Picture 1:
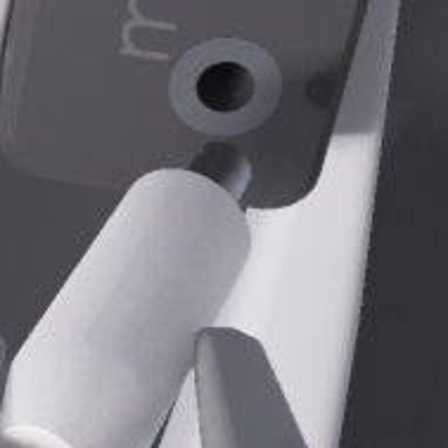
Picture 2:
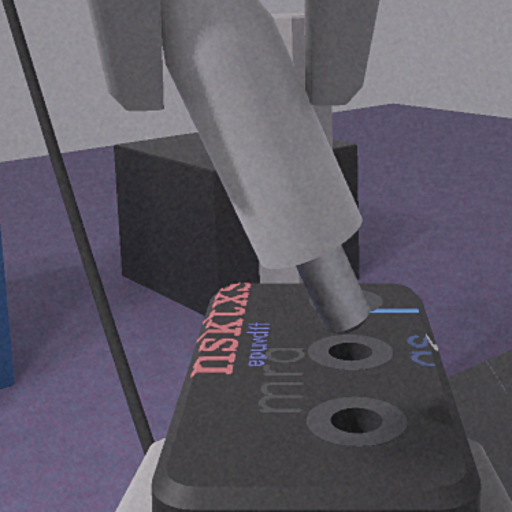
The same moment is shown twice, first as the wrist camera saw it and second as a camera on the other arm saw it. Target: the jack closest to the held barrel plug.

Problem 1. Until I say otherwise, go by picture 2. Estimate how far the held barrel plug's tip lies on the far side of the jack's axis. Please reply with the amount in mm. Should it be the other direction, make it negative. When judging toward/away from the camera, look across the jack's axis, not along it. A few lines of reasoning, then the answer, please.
Picture 2: tip at x=350, y=324, jack at x=356, y=420
Picture 1: tip at x=225, y=162, jack at x=225, y=86
Let g be the gap along the axis, d the offset away from picture 2's camera, and s the offset to the right in picture 2
s ≈ -0.8 mm
In picture 2 it looks 10.3 mm out along the axis: 0.88 g + 0.47 d = 10.3
In picture 1 it looks 7.0 mm out along the axis: 0.53 g - 0.78 d + 0.33 s = 7.0
Solving: g = 12.2 mm, d = -1.0 mm
So: -1.0

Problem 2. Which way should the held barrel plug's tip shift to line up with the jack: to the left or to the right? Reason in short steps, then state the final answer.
Tip at x=350, y=324, jack at x=356, y=420
Gap along the axis ≈ 12.1 mm
Pushed straight in, it lands at x=349, y=424
Its miss has a component of 7.2 px to the left
Scale that way ≈ 8.74 px/mm
Offset = 7.2 / 8.74 = 0.8 mm
So: right

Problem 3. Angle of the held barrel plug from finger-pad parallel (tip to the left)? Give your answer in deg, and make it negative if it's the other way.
-24

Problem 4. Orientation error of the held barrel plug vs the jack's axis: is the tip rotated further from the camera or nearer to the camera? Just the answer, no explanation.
further

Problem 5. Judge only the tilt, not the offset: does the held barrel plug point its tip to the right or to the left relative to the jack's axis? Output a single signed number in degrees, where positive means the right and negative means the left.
23

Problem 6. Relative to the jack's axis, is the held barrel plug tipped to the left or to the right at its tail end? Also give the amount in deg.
left, 23°
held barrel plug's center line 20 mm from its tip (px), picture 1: x=149, y=289
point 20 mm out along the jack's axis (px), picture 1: x=245, y=206
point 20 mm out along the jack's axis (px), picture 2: x=358, y=254
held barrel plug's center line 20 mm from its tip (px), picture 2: x=277, y=166
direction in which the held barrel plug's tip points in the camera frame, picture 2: [0.40, 0.89, 0.23]
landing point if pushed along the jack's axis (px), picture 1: x=215, y=93

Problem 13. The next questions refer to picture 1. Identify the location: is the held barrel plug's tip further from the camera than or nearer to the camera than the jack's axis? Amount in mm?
further, 0.6 mm
